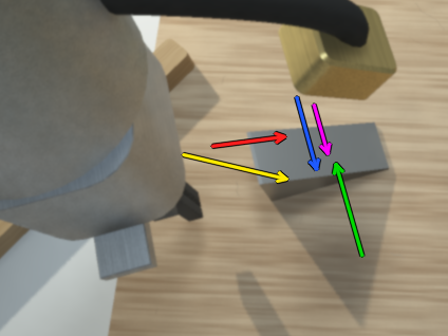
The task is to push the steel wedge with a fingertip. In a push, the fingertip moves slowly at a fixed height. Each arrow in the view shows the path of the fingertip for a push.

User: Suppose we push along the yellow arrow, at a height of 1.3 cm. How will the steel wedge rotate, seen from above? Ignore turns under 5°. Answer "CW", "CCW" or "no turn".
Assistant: CCW
